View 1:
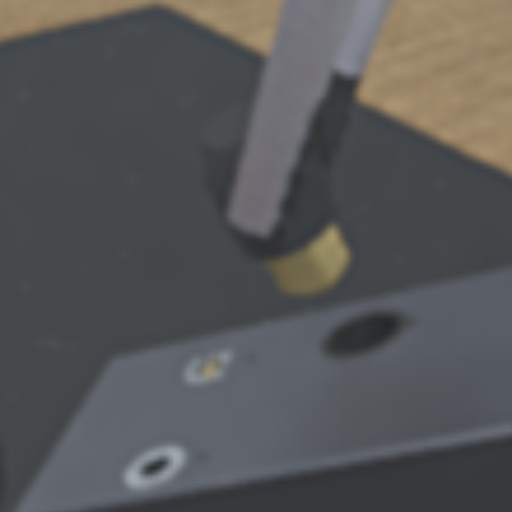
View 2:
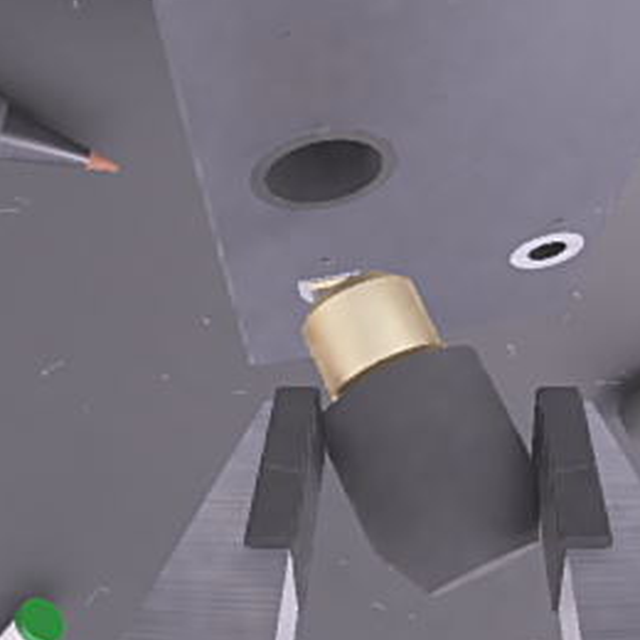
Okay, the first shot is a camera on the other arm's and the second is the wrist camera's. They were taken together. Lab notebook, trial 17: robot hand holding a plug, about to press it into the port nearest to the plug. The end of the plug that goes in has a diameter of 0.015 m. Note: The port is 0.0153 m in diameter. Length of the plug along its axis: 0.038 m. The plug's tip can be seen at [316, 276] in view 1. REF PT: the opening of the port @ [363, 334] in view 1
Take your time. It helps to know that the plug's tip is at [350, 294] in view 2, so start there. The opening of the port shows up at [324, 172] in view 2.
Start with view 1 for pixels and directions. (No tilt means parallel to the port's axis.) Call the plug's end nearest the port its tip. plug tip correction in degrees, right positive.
-5
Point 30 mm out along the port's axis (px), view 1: [312, 203]
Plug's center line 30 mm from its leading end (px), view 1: [254, 157]
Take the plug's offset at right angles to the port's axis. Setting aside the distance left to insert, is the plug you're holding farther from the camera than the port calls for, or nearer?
Farther
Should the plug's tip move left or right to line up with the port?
Right
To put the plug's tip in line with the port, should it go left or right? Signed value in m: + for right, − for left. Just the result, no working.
0.005
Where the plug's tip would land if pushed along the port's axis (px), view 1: [342, 339]
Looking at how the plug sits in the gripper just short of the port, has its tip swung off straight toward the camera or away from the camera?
Its tip has swung 12° away from the camera.
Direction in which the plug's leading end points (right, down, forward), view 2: [-0.43, -0.84, 0.34]
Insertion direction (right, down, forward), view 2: [-0.22, -0.90, 0.37]
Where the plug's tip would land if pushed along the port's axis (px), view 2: [329, 190]
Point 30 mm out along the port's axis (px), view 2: [369, 395]
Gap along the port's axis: 0.015 m
